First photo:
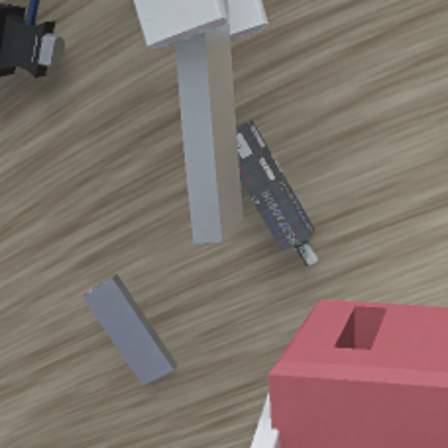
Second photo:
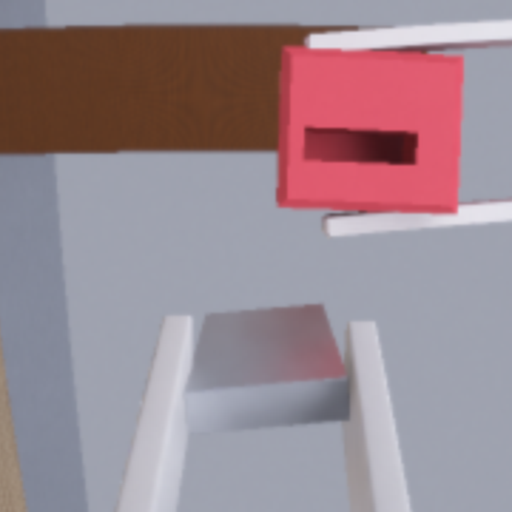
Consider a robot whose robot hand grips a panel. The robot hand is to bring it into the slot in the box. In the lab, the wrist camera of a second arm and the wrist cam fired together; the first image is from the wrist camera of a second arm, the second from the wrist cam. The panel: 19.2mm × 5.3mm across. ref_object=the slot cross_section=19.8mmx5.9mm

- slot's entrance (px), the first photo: (362, 326)
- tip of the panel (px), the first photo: (220, 230)
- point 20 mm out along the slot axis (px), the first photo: (363, 209)
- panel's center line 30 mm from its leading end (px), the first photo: (206, 74)
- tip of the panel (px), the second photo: (265, 324)
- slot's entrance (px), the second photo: (360, 146)
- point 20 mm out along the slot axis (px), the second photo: (371, 143)
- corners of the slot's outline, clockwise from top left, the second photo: (304, 126), (418, 132), (416, 165), (303, 160)
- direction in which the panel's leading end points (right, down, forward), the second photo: [-0.02, -0.22, 0.97]
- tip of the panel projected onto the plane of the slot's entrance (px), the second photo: (266, 314)
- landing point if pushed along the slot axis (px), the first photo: (223, 290)

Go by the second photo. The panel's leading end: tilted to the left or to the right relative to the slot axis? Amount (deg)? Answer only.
left, 0.7°

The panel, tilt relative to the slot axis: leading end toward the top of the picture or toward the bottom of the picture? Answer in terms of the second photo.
up

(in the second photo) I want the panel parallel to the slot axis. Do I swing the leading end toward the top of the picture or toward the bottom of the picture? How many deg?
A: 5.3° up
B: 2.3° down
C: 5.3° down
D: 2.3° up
B

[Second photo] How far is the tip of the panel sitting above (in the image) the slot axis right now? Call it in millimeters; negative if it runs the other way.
-29.4

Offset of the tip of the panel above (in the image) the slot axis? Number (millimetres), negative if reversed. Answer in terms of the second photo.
-29.4

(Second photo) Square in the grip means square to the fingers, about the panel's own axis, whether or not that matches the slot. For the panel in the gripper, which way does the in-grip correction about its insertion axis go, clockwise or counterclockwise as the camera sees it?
clockwise

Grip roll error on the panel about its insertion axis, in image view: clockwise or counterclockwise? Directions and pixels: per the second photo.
counterclockwise

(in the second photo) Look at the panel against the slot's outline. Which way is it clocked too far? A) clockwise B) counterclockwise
B

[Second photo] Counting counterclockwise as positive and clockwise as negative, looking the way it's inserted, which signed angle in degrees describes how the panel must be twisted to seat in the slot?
-7.0°

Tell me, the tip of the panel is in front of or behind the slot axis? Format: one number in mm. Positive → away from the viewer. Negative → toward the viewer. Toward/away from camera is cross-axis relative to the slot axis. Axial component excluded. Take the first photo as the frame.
22.8
